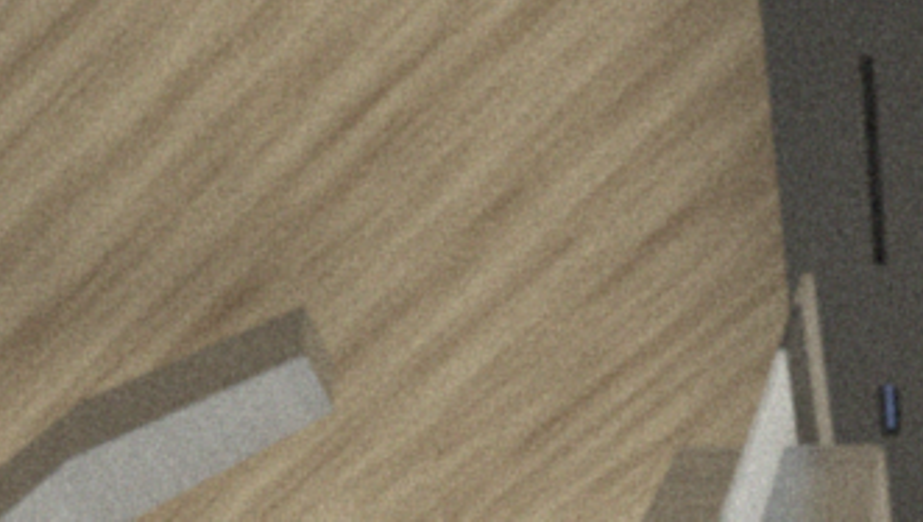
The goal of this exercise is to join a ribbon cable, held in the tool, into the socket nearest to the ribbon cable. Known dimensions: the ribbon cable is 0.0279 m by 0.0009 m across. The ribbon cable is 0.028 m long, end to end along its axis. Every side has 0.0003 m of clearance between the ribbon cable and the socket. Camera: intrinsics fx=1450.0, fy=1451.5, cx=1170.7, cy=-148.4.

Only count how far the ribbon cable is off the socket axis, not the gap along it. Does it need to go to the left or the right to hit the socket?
left
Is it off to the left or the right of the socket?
right
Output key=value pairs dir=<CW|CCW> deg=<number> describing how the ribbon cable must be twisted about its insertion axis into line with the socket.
dir=CW deg=2
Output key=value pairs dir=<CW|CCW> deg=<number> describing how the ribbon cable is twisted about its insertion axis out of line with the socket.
dir=CCW deg=2
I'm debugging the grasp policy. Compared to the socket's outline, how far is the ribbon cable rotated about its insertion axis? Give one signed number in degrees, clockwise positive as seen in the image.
-2°
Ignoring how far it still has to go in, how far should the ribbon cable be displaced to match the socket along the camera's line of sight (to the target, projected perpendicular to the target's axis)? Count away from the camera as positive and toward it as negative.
-6.2 mm
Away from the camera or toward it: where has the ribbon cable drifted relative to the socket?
Away from it
